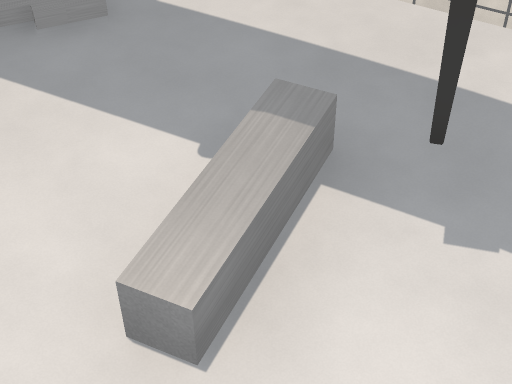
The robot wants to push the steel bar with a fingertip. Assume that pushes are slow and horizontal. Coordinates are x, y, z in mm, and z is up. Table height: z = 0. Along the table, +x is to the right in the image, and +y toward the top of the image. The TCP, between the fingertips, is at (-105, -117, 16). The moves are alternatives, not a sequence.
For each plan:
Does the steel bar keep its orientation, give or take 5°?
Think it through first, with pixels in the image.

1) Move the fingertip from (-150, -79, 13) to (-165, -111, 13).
Center of mass: (241, 204)
Path: (322, 92) to (291, 136)
The line of the push goes through the center of mass.
That leaves almost no lever to turn it.
Answer: Yes

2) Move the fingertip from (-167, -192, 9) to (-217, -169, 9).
Center of mass: (241, 204)
Path: (293, 288) to (160, 241)
Looking along the push, its line passes 25 mm left of the center of mass.
Pushing on the left turns it clockwise.
Answer: No

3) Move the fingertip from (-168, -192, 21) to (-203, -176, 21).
Center of mass: (241, 204)
Path: (293, 264) to (195, 231)
Looking along the push, its line passes 25 mm left of the center of mass.
Pushing on the left turns it clockwise.
Answer: No

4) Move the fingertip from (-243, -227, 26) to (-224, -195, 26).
Center of mass: (241, 204)
Path: (55, 340) to (128, 263)
Looking along the push, its line passes 12 mm left of the center of mass.
The fingertip meets that side 56° from head-on, so it slides along it, and the force ends up near the center of mass.
Answer: Yes

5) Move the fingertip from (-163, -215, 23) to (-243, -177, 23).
Center of mass: (241, 204)
Path: (309, 312) to (81, 230)
Looking along the push, its line passes 44 mm left of the center of mass.
Pushing on the left turns it clockwise.
Answer: No

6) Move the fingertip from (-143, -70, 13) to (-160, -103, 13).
Center of mass: (241, 204)
Path: (337, 80) to (304, 124)
The line of the push goes through the center of mass.
That leaves almost no lever to turn it.
Answer: Yes
